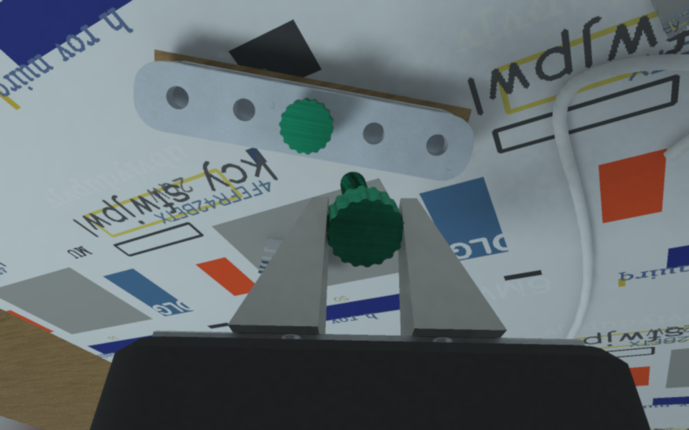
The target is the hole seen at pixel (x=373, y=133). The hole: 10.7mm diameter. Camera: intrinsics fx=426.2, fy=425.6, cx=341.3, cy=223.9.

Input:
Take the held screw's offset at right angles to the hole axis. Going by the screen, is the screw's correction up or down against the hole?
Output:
The correction is up on the screen.
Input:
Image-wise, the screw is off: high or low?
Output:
Low
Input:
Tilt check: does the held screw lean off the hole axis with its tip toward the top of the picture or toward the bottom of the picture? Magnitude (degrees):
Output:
Up, 7°
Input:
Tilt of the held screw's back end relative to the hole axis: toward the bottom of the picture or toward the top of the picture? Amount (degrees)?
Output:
Down, 7°
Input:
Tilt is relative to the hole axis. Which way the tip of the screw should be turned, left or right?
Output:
It should be turned to the right.
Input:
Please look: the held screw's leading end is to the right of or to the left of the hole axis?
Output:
Left
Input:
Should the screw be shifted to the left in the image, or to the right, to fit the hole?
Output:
It should be shifted to the right.
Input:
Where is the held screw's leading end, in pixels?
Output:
(352, 182)
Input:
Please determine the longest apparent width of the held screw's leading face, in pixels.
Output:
25 px
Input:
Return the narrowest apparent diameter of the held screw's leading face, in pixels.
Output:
23 px
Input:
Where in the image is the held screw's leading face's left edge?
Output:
(340, 183)
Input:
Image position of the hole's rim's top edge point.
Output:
(374, 122)
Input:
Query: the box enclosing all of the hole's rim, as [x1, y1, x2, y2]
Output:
[362, 122, 384, 144]
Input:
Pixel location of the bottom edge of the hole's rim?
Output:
(373, 144)
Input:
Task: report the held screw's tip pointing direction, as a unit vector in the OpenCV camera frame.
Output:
[-0.08, -0.47, 0.88]
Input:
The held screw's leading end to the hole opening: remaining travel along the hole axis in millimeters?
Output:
Unclear from nearly end-on: probably 44 to 66 mm. A side view would help.
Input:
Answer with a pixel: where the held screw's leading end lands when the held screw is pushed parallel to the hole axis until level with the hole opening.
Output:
(351, 156)
